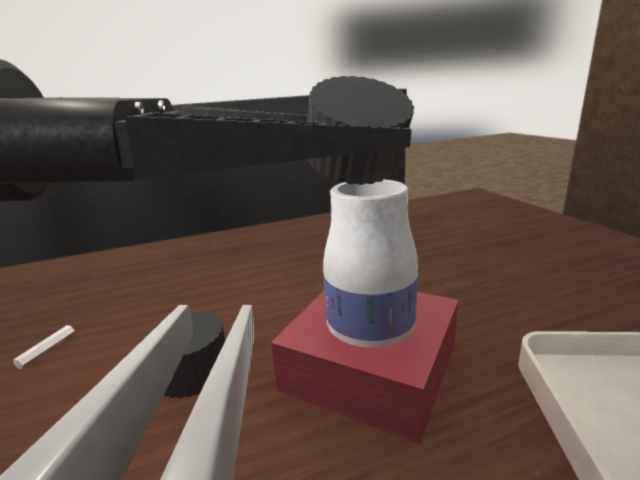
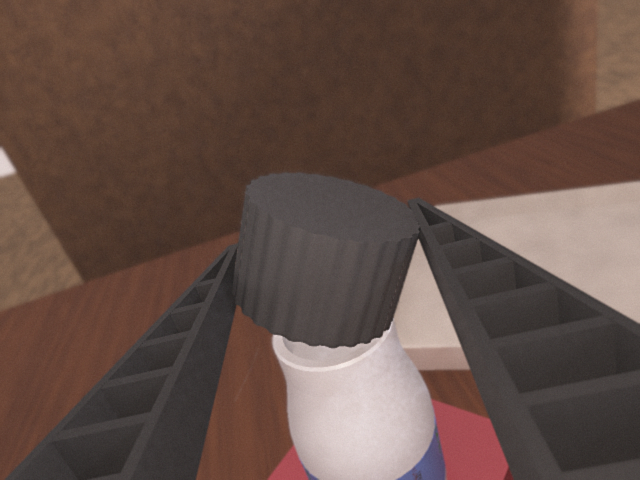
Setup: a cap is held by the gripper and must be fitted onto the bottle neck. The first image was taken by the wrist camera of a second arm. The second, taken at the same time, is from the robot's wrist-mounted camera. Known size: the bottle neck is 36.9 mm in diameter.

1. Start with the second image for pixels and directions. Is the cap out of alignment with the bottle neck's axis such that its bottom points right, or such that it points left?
left
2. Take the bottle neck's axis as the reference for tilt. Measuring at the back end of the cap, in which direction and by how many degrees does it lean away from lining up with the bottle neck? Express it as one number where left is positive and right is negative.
-27°
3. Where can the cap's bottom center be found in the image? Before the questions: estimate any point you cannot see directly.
(313, 296)
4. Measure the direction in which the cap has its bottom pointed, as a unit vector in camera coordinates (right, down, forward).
[-0.20, 0.89, 0.40]
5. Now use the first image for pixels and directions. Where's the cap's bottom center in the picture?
(352, 154)
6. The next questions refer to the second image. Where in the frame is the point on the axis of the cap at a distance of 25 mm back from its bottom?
(332, 210)
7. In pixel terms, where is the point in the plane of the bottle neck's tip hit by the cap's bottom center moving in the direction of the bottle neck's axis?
(328, 340)
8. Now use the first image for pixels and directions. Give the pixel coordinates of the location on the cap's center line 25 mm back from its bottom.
(361, 104)
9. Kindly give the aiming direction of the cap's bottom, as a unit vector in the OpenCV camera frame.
[-0.10, 0.68, 0.73]
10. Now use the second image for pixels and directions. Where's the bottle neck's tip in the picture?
(330, 323)
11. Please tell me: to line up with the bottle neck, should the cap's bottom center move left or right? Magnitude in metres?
right, 0.0023 m
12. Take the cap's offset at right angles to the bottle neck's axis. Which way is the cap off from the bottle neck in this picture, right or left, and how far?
Left, 2.3 mm
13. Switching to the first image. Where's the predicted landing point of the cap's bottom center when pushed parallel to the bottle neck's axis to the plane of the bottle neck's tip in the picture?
(353, 188)
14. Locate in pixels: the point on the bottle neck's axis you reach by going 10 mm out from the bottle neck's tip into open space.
(368, 167)
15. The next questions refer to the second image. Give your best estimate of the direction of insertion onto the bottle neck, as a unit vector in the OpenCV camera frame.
[0.26, 0.84, 0.48]
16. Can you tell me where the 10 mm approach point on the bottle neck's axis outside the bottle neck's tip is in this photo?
(322, 296)
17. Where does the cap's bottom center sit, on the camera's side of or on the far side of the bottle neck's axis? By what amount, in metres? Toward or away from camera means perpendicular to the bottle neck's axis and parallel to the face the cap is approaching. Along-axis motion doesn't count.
camera's side, 0.0073 m
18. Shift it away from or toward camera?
Away
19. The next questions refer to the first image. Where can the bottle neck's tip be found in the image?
(368, 187)
